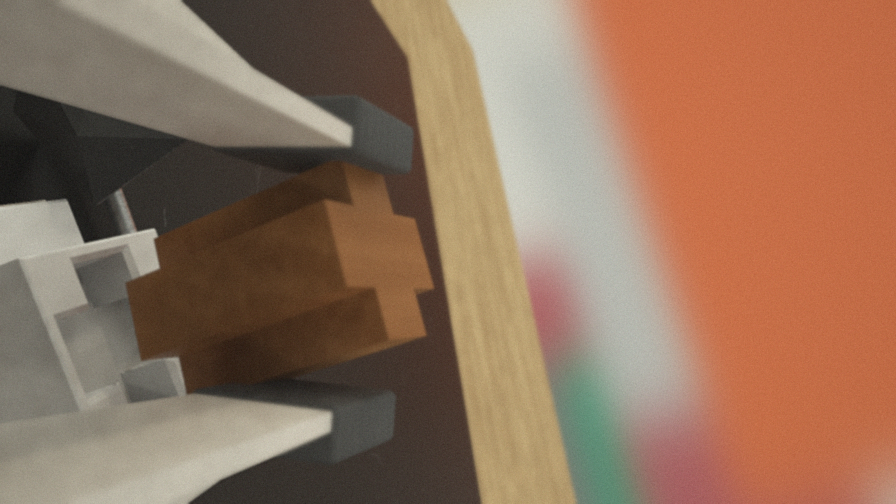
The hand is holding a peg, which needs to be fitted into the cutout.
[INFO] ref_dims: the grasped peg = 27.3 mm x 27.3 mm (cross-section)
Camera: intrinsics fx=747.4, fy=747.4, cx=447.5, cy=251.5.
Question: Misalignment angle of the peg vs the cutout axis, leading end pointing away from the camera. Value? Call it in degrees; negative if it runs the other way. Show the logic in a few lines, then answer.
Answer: If it were straight, the peg would be seen about 56° from end-on
It's seen about 50° from end-on
Its back end leans 56 - 50 = 6° nearer to the camera, so its leading end points further from the camera
=> 6

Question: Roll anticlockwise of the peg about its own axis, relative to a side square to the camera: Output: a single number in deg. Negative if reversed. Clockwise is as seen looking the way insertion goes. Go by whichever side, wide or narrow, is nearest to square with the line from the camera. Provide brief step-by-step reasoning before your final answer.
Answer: Across its leading end, its midline runs from (180, 241) to (215, 399)
Square to the camera, that would run from (167, 241) to (227, 395)
So it's rolled about 13° clockwise
=> -13

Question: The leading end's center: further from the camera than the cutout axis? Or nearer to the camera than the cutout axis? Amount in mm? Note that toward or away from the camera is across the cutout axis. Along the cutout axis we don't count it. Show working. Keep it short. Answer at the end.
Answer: Leading end at (197, 318), cutout at (133, 333)
Gap along the axis ≈ 10.8 mm
Pushed straight in, it lands at (144, 336)
Its miss has a component of 9.3 px further from the camera
Scale that way ≈ 3.95 px/mm
Offset = 9.3 / 3.95 = 2.4 mm
=> Further, 2.4 mm

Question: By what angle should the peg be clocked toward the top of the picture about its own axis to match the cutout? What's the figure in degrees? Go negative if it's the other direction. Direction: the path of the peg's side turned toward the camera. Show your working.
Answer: Across its leading end, its midline runs from (180, 241) to (215, 399)
Matched to the cutout, that would run from (165, 242) to (229, 394)
So it's rolled about 15° toward the top of the picture
=> -15

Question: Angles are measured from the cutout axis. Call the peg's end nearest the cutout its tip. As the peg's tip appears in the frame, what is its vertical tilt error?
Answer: Tip tilted down

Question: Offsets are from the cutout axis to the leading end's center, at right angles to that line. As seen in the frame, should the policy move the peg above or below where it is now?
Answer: Above

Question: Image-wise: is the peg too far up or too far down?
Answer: Too far down

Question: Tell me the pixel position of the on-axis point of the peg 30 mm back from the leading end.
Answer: (346, 262)

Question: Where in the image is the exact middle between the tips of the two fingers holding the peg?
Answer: (337, 277)

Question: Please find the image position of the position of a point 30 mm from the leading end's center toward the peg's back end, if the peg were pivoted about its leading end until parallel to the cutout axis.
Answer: (357, 264)

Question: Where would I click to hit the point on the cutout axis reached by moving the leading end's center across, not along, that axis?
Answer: (187, 315)
